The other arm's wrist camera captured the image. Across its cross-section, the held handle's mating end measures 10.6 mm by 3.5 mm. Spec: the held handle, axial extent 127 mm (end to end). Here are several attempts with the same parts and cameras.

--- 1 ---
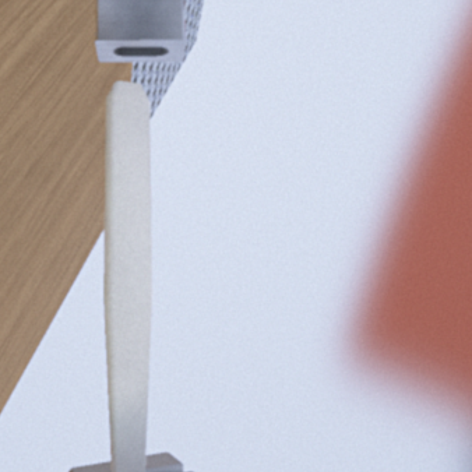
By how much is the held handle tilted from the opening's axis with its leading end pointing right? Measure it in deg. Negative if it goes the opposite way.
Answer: 0
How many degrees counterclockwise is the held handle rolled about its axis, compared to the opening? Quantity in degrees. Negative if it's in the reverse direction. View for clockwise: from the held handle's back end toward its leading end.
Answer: -27
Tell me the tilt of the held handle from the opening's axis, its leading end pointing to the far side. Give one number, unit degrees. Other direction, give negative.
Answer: -3
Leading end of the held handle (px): (128, 83)

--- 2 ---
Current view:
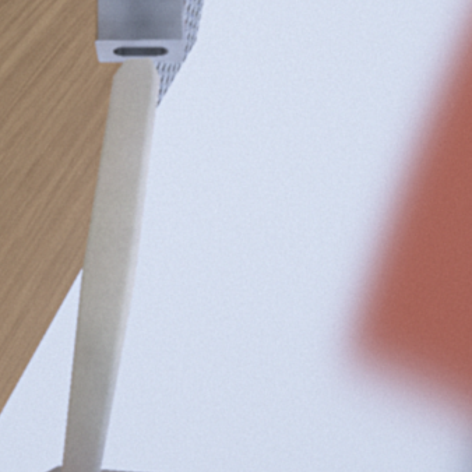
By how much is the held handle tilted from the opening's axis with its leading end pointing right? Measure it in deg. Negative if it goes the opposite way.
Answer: 8
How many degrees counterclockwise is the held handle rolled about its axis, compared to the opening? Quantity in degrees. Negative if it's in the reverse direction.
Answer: 21
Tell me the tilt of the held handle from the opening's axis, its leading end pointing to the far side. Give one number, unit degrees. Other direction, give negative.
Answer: 2
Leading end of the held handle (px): (138, 60)

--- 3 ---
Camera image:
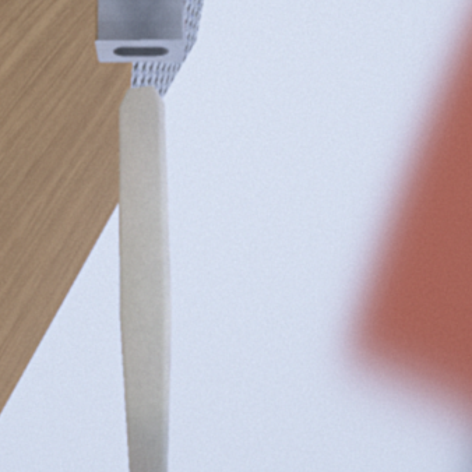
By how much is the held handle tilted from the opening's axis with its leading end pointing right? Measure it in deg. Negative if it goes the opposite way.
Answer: -1
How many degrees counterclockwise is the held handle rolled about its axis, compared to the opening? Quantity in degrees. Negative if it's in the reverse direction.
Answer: 22
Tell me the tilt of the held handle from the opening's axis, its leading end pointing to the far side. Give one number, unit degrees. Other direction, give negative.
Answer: -2
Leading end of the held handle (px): (141, 88)
